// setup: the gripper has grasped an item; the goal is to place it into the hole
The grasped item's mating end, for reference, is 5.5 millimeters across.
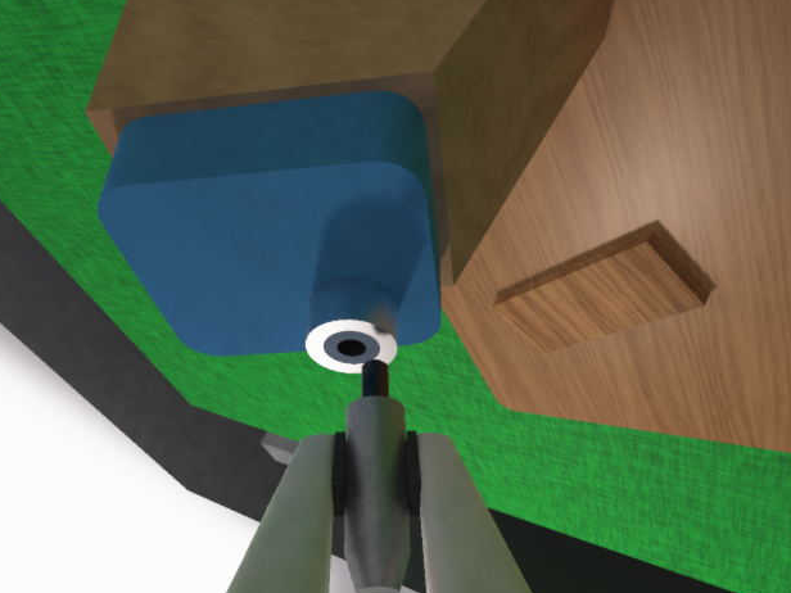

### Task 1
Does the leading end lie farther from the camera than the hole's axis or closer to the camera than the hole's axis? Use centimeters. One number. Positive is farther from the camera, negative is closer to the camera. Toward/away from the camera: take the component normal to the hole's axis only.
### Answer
0.02
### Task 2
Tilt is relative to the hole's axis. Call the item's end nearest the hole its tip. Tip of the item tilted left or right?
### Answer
Left
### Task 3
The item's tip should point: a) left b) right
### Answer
b
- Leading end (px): [375, 364]
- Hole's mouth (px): [351, 348]
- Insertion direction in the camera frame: [0.03, -0.87, 0.50]
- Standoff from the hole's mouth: 0.36 cm
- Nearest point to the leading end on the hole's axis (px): [350, 362]
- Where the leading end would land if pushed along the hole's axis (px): [375, 349]
